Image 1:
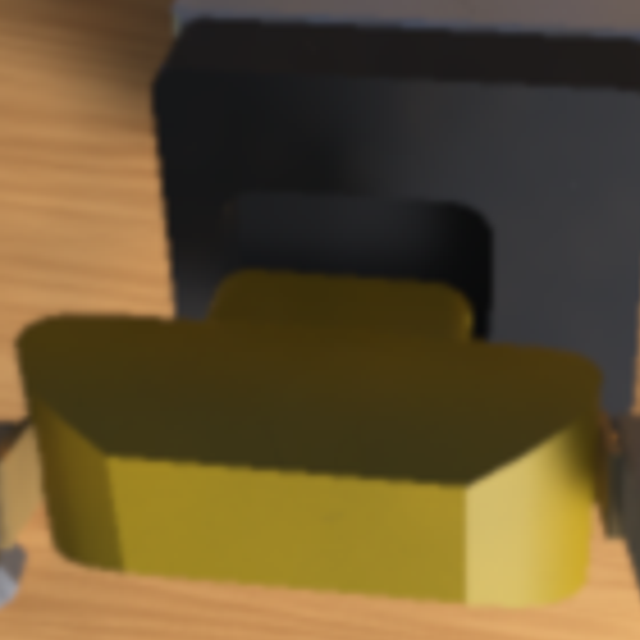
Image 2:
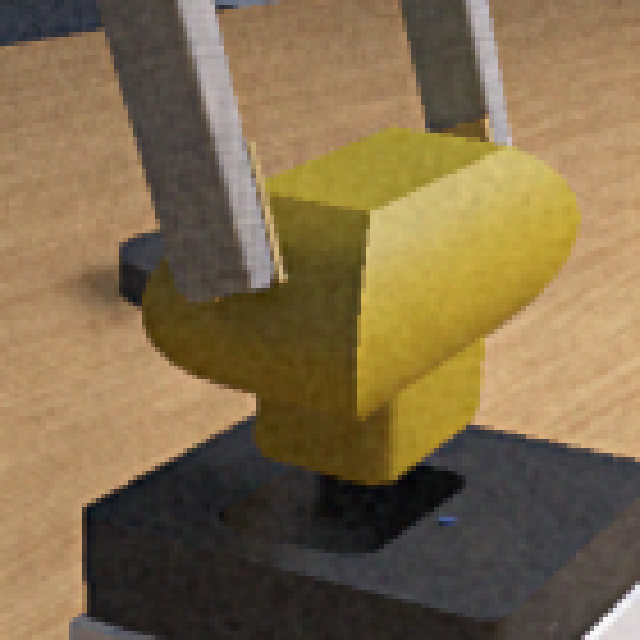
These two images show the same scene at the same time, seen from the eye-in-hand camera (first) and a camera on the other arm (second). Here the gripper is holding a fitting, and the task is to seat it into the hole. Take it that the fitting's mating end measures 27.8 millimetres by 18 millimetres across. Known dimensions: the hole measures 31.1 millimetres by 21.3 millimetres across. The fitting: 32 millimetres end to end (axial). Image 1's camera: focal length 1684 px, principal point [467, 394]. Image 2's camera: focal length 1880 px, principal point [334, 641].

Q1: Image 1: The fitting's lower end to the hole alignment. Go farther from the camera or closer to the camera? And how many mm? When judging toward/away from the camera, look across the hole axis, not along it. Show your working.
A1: Image 1: leading end at [346, 340], hole at [358, 276]
Image 2: leading end at [369, 433], hole at [346, 498]
Let g be the gap along the axis, d the offset away from image 1's camera, and s the offset to the right in image 1
s ≈ 0.6 mm
In image 1 it looks 7.2 mm out along the axis: 0.55 g + 0.83 d = 7.2
In image 2 it looks 7.7 mm out along the axis: 0.93 g - 0.25 d + 0.28 s = 7.7
Solving: g = 8.9 mm, d = 2.8 mm
Answer: Closer, 2.8 mm
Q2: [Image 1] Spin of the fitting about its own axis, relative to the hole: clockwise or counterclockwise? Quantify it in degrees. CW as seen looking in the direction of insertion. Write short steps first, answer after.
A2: Across its leading end, its midline runs from [230, 331] to [464, 349]
Matched to the hole, that would run from [230, 331] to [464, 349]
So it's rolled about 0°
Answer: 0 degrees
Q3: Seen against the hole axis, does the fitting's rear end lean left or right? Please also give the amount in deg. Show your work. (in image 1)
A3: Leading end at [346, 340]
30 mm back along its center line: [293, 519]
If it were straight, that would be at [302, 515]
The difference has a component of 7.5 px left
At about 10.29 px/mm, that's 7.5 / 10.29 = 0.7 mm
Its rear end leans asin(0.7 / 30) = 1° that way, so its leading end points right
Answer: Left, 1 degree
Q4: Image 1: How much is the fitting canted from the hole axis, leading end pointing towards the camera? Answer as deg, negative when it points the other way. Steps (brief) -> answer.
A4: If it were straight, the fitting would be seen about 36° from end-on
It's seen about 37° from end-on
Its rear end leans 37 - 36 = 1° farther from the camera, so its leading end points closer to the camera
Answer: 1
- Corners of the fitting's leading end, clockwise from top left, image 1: [224, 267], [465, 285], [463, 410], [236, 391]
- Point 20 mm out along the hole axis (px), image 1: [331, 378]
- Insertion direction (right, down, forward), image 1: [0.09, -0.59, 0.80]
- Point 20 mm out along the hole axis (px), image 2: [352, 339]
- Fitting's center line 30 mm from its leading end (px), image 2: [382, 182]
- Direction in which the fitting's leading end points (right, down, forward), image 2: [-0.04, 0.88, 0.48]
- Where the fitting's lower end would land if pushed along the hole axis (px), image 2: [366, 503]
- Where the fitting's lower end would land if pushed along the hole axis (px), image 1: [358, 297]
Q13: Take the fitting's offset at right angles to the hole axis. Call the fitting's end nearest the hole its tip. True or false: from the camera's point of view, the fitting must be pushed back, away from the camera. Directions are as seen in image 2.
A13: True
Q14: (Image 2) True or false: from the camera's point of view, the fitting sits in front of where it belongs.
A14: True
